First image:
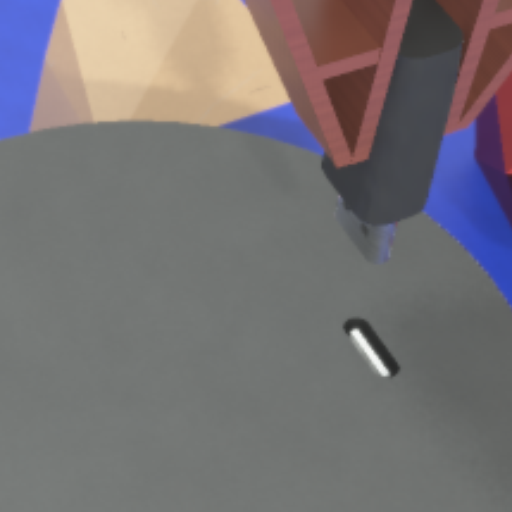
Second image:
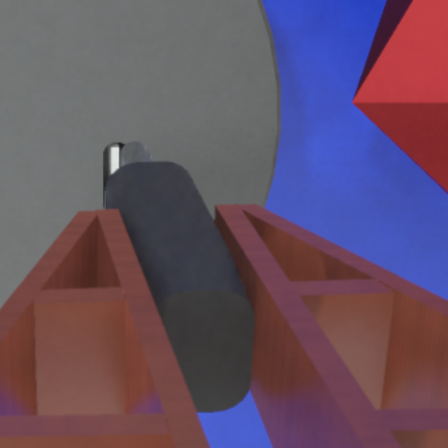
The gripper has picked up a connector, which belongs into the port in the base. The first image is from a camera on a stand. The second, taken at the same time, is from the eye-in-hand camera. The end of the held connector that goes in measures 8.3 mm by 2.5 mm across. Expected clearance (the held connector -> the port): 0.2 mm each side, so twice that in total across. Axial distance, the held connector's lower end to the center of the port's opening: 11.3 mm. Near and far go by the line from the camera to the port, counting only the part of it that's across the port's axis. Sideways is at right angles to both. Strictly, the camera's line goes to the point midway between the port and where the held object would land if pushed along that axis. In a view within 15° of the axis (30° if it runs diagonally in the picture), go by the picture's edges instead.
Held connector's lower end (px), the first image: (361, 237)
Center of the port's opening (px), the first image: (371, 347)
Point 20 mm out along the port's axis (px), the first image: (404, 209)
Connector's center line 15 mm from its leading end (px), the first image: (386, 125)
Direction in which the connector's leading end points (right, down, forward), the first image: [0.06, 0.61, 0.79]
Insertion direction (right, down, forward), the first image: [0.06, 0.61, 0.79]
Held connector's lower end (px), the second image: (133, 180)
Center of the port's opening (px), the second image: (116, 179)
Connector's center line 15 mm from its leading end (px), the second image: (165, 261)
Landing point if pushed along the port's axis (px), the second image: (115, 133)
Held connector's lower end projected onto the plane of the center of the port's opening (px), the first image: (344, 312)
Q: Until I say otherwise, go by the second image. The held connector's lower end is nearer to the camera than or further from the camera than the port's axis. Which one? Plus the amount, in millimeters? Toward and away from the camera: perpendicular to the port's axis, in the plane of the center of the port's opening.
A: 5 mm nearer
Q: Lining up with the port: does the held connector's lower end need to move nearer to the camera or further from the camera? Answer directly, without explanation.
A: Further
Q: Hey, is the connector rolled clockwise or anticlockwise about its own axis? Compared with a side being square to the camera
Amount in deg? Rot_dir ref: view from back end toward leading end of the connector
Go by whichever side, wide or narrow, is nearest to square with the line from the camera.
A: 19 deg clockwise
